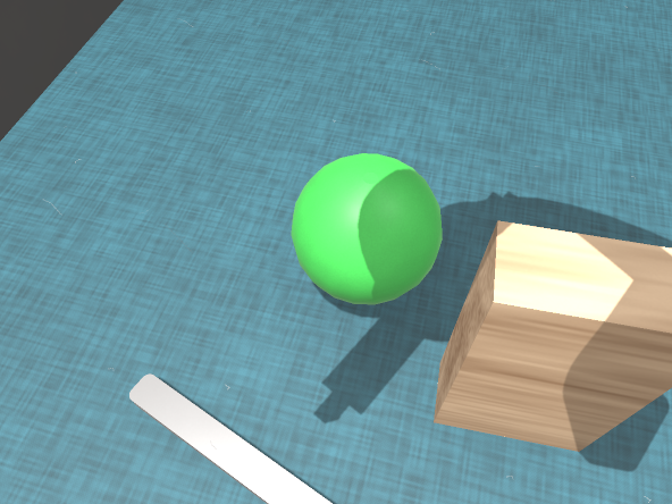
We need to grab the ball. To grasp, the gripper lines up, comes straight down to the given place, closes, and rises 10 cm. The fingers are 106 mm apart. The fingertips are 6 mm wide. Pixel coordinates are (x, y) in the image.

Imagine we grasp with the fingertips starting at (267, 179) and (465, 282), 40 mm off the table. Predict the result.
It's held firmly, and lifts cleanly.
